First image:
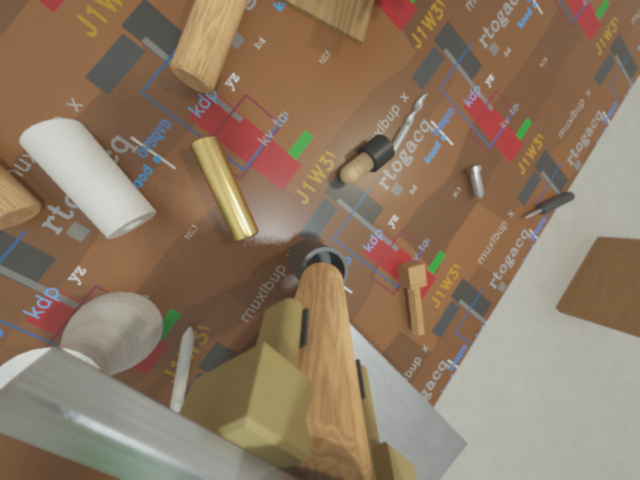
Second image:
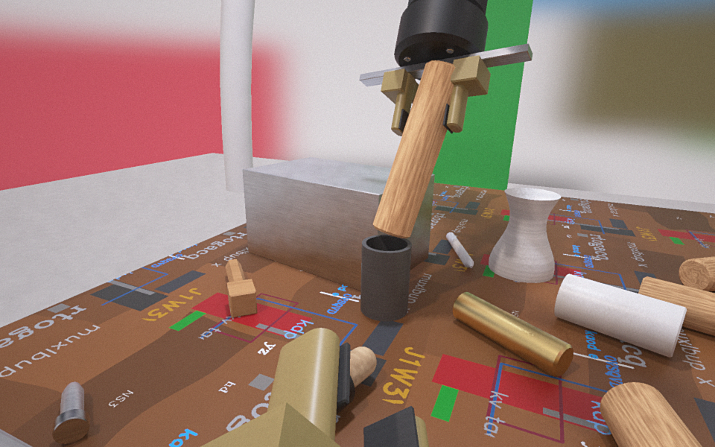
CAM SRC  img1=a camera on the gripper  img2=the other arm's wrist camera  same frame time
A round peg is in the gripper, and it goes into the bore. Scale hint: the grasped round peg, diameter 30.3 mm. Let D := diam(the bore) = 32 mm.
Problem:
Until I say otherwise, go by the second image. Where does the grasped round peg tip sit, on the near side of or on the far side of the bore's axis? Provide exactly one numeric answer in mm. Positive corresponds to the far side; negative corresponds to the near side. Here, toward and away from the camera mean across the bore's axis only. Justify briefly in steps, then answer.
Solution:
The second image: tip at (390, 232), bore at (386, 243)
The first image: tip at (321, 282), bore at (325, 272)
Let g be the gap along the axis, d the offset away from the second image's camera, and s the offset to the right in the second image
s ≈ 2.6 mm
In the second image it looks 8.4 mm out along the axis: 0.93 g + 0.36 d = 8.4
In the first image it looks 7.0 mm across the axis (down is positive): 0.94 d + 0.35 s = 7.0
Solving: g = 6.5 mm, d = 6.5 mm
So: 6.5
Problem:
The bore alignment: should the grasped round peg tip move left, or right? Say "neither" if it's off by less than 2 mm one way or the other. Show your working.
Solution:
Tip at (390, 232), bore at (386, 243)
Gap along the axis ≈ 6.5 mm
Pushed straight in, it lands at (390, 240)
Its miss has a component of 3.4 px right
Scale that way ≈ 1.3 px/mm
Offset = 3.4 / 1.3 = 2.6 mm
So: Left
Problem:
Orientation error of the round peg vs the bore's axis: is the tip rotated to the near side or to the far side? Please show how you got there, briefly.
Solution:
If it were straight, the round peg would be seen about 71° from end-on
It's seen about 82° from end-on
Its rear end leans 82 - 71 = 11° to the far side, so its tip points to the near side
So: Near side
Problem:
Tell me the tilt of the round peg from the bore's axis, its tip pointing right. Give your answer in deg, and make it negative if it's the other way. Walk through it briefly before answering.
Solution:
Tip at (390, 232)
50 mm back along its center line: (411, 170)
If it were straight, that would be at (393, 168)
The difference has a component of 18.5 px right
At about 1.35 px/mm, that's 18.5 / 1.35 = 13.7 mm
Its rear end leans asin(13.7 / 50) = 16° that way, so its tip points left
So: -16
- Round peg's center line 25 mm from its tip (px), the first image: (320, 296)
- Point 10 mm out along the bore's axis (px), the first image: (329, 275)
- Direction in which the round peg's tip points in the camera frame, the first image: [0.04, -0.19, 0.98]
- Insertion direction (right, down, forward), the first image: [-0.28, -0.10, 0.95]
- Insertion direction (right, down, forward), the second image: [-0.02, 0.95, 0.31]
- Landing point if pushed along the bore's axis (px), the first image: (319, 279)
